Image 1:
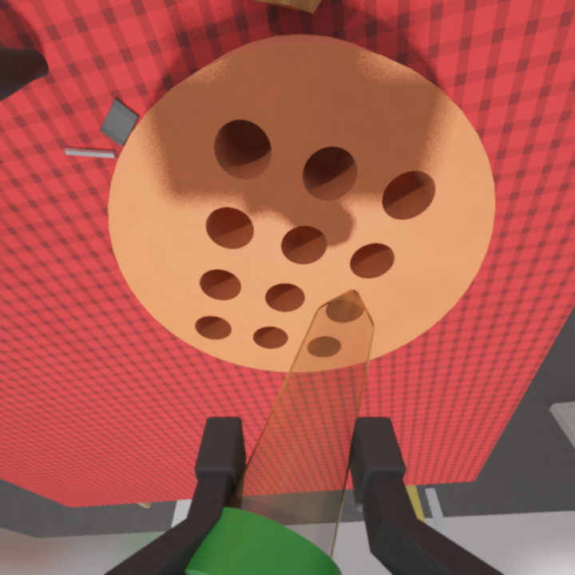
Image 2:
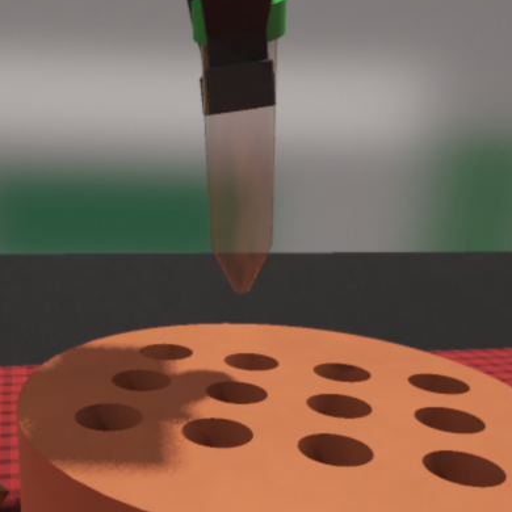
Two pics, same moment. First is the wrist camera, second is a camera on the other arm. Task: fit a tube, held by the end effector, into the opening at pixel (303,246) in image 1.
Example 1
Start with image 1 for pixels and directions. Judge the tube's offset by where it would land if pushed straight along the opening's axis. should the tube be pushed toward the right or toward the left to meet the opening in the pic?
toward the left
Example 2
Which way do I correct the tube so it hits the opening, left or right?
left
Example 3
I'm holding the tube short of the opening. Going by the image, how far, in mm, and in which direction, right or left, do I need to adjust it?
22.7 mm, left
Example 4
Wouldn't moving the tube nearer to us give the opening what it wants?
Yes
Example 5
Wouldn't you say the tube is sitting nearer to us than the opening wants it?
No
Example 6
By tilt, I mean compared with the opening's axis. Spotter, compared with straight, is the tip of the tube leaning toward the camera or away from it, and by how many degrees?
Away from the camera, 10.9°
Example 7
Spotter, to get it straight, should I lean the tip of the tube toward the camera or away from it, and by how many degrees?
Toward the camera, 10.9°
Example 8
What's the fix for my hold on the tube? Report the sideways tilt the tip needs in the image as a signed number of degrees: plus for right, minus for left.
-18.0°
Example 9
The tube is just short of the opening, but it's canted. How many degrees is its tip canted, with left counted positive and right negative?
-18.0°
